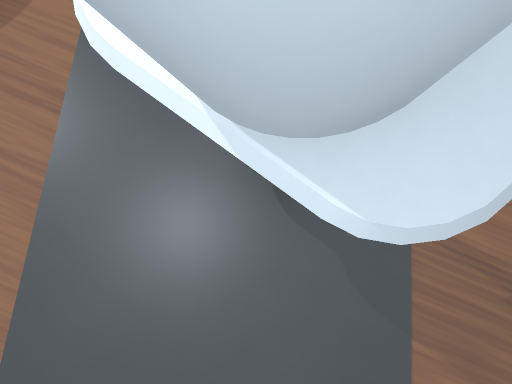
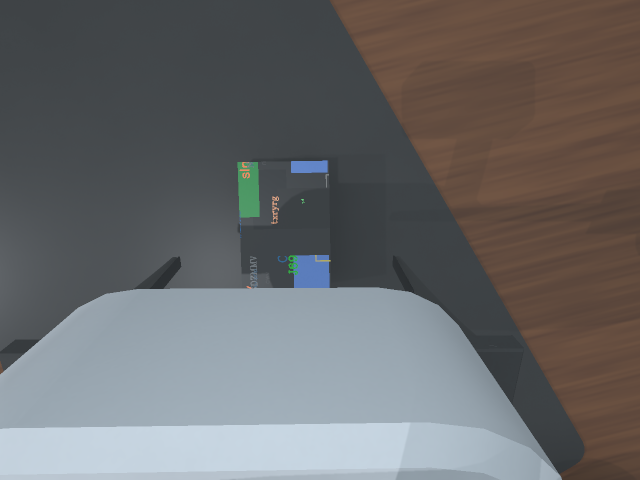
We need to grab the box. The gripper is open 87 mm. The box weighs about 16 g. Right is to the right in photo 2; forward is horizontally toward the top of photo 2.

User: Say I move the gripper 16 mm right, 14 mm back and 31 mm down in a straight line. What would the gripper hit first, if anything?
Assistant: Nothing
